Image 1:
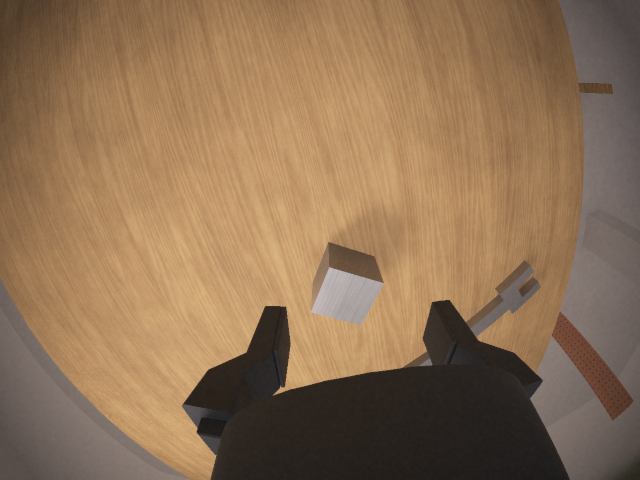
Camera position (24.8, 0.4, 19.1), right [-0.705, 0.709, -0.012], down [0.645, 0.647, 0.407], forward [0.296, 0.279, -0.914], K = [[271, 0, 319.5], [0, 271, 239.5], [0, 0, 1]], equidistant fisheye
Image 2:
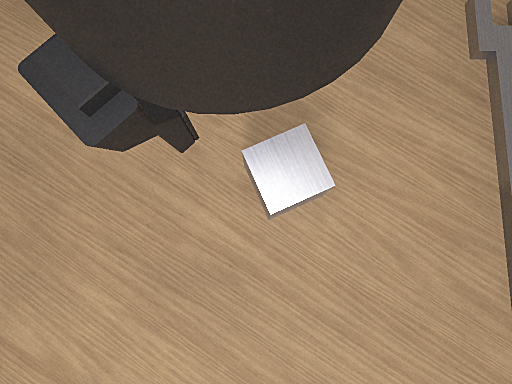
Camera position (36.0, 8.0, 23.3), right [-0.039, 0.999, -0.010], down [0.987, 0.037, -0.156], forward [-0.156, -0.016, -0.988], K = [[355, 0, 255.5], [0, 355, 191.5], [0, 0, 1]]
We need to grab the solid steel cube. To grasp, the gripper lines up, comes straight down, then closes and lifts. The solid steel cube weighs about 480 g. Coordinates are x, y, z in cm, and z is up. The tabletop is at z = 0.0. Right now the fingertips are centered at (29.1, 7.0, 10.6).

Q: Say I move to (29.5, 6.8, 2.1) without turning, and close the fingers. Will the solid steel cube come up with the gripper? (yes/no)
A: no

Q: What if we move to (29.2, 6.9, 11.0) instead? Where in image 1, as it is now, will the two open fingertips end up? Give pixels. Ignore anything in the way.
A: (284, 331) and (426, 326)

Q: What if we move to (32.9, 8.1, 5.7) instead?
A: (271, 314) and (365, 313)

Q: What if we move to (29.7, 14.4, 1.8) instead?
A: (365, 304) and (434, 300)

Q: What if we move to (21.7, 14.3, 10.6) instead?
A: (504, 312) and (574, 298)

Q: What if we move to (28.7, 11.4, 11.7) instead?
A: (366, 383) and (480, 368)

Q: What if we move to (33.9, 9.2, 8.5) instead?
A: (269, 361) and (369, 360)

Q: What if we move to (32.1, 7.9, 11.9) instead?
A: (260, 385) and (392, 384)

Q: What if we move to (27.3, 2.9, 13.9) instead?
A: (202, 288) and (443, 285)
